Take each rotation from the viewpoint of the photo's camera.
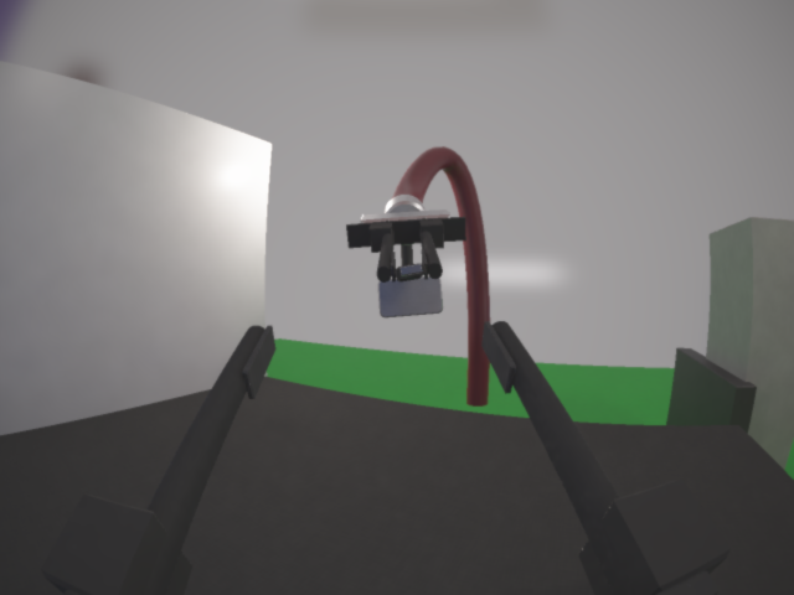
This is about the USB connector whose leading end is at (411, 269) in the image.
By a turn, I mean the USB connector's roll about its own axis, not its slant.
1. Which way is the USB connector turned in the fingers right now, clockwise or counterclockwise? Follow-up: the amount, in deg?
Counterclockwise, 6°
